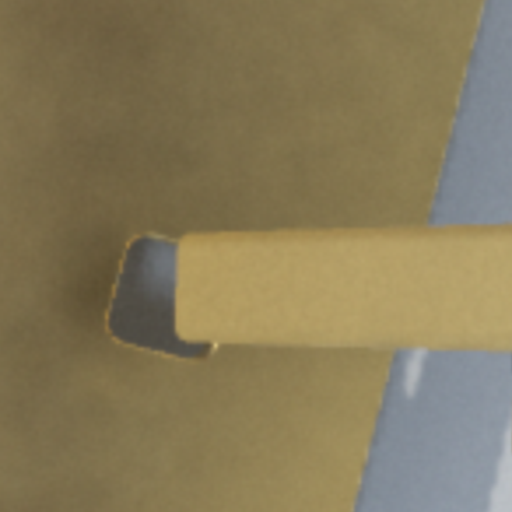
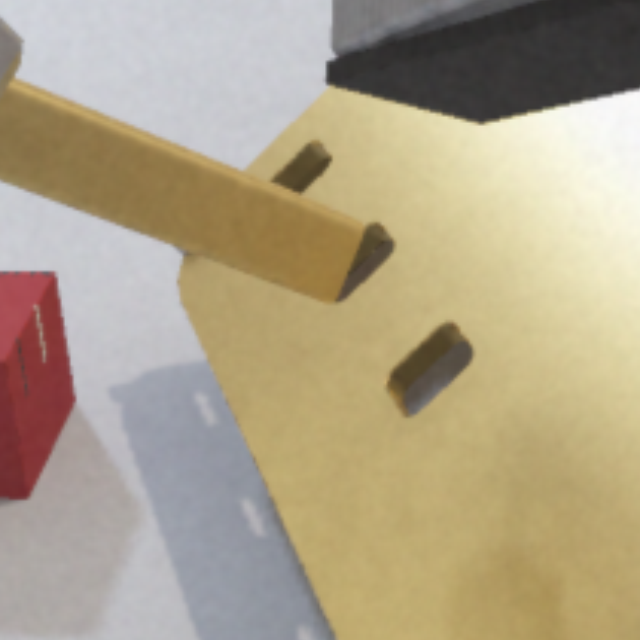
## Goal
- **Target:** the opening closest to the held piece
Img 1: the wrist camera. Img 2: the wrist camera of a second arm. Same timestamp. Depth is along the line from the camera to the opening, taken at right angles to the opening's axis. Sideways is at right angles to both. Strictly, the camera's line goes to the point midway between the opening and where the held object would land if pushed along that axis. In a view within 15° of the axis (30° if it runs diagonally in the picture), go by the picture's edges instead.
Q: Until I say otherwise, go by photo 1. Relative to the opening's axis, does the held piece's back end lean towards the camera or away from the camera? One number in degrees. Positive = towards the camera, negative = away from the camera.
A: -20.6
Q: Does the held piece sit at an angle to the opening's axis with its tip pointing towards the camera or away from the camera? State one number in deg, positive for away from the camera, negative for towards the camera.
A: -20.6
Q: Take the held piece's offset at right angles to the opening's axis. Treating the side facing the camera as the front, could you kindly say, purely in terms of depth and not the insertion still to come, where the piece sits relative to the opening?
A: In front of it
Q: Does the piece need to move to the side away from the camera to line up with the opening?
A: Yes
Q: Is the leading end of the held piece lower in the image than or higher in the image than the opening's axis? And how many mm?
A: 1 mm higher
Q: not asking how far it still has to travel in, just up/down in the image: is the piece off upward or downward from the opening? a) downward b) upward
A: b
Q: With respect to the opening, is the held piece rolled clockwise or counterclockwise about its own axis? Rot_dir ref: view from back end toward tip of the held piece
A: Counterclockwise
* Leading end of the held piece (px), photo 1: (220, 289)
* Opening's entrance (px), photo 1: (171, 298)
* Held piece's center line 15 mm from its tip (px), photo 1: (361, 289)
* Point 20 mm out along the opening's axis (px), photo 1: (253, 298)
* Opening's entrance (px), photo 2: (428, 368)
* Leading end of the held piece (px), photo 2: (331, 256)
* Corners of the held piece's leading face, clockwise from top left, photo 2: (330, 206), (367, 225), (333, 307), (297, 285)
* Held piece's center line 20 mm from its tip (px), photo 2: (136, 179)
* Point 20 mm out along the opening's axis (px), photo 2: (291, 234)
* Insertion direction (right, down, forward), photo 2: [0.61, 0.55, 0.58]
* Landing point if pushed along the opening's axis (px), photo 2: (438, 361)
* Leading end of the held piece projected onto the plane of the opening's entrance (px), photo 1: (158, 290)
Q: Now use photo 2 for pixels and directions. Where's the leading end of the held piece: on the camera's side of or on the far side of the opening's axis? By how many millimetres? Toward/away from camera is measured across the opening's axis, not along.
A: 0 mm
